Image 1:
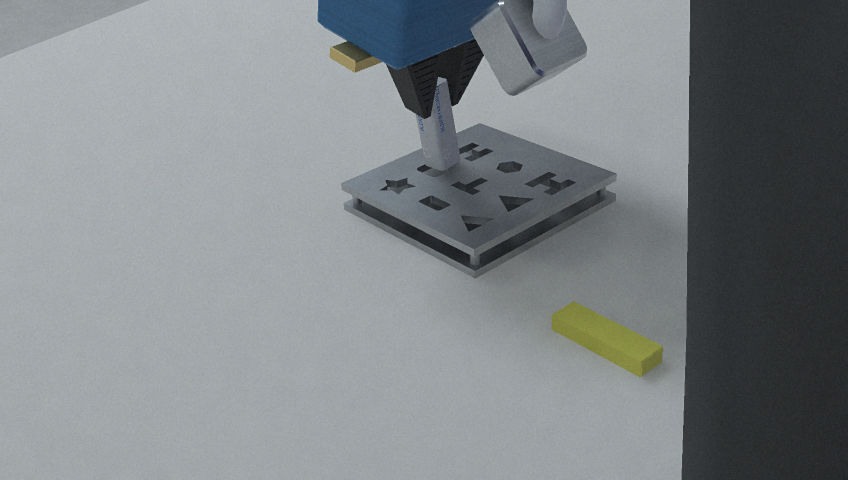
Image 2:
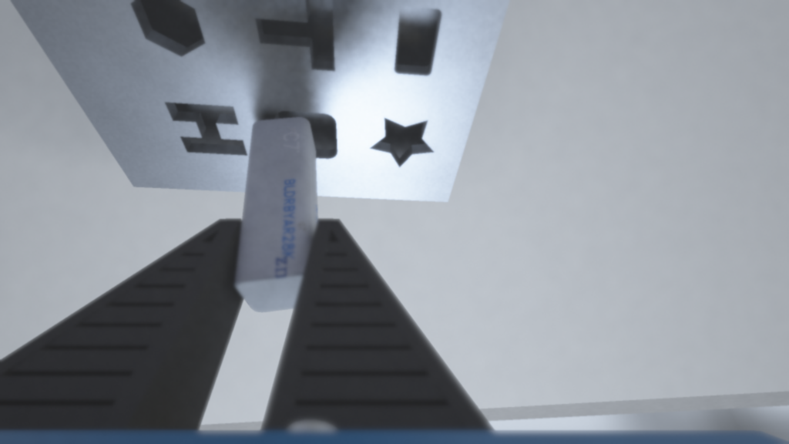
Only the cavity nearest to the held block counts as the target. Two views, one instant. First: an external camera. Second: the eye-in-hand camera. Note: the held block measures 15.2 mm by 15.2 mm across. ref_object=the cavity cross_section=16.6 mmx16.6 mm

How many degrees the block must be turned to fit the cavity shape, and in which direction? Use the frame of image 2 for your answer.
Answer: 5° clockwise

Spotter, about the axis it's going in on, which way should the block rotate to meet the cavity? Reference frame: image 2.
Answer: Clockwise

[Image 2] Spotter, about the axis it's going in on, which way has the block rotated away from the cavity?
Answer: Counterclockwise

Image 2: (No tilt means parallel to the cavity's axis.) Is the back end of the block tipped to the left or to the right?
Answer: right

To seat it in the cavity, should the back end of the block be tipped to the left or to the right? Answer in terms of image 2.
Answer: left

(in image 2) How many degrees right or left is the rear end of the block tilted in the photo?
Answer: 7° right.

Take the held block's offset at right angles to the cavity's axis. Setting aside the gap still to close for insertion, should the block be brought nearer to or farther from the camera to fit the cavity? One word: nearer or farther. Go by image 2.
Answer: nearer

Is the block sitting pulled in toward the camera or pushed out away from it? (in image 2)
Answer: Pushed out away from the camera, 2 mm.

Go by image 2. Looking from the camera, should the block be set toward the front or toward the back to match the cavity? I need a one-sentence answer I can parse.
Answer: It should be set toward the front.

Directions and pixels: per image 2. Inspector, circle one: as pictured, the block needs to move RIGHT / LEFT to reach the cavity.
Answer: Right

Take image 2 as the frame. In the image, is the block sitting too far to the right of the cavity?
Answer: No
